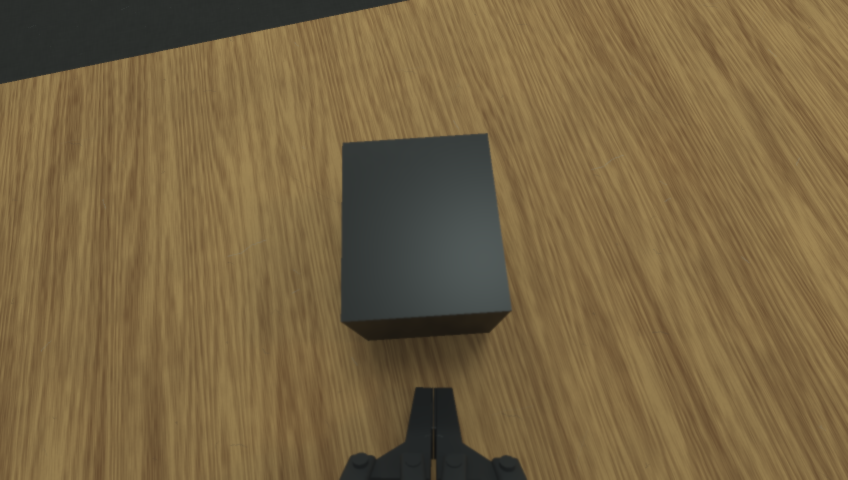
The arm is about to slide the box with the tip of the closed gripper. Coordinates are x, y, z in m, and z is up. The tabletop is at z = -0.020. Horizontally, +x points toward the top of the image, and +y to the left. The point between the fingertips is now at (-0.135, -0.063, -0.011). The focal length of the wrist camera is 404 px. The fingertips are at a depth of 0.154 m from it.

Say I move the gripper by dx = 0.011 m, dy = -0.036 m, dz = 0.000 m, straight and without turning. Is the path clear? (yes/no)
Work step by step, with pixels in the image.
Path of the gripper's tip: (433, 401) to (526, 370)
Height above the table: 0.009 m to 0.009 m
Nothing is in the way.
Answer: yes
